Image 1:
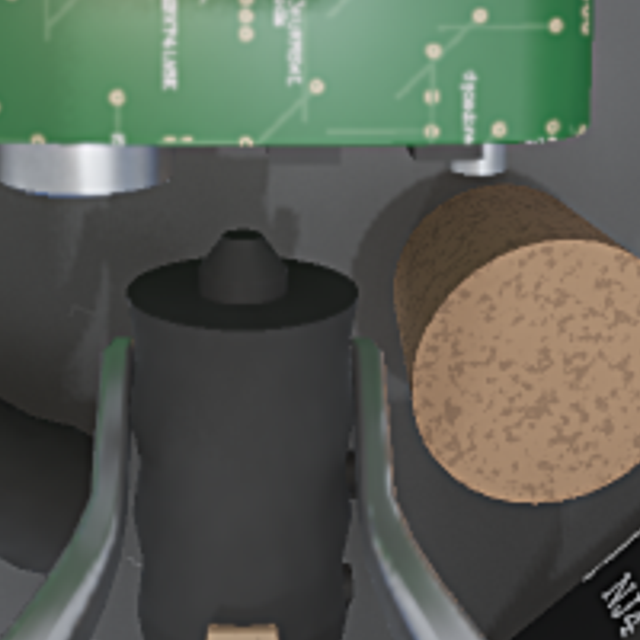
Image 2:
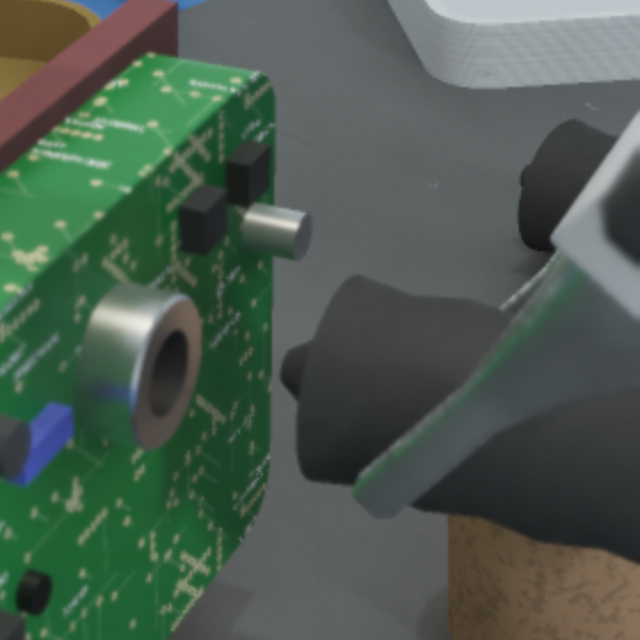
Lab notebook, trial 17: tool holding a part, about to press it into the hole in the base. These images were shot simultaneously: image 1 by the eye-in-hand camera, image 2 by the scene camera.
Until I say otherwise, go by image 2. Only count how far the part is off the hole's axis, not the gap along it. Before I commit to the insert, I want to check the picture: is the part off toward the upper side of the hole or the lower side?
It's off toward the upper side in the picture.

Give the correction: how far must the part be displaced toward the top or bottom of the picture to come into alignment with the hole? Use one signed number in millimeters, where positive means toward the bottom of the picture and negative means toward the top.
+3.6 mm

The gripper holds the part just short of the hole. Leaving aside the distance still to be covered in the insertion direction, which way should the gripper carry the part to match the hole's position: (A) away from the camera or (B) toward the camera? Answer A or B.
B
